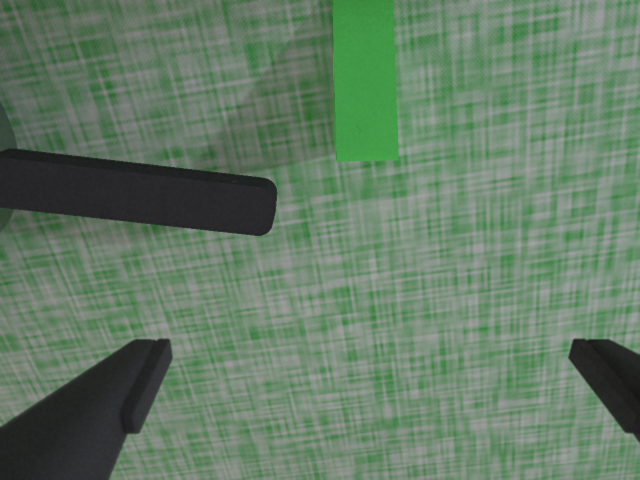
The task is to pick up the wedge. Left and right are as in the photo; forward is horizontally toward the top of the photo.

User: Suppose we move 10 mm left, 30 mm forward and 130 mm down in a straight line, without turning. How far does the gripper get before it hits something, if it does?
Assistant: All the way
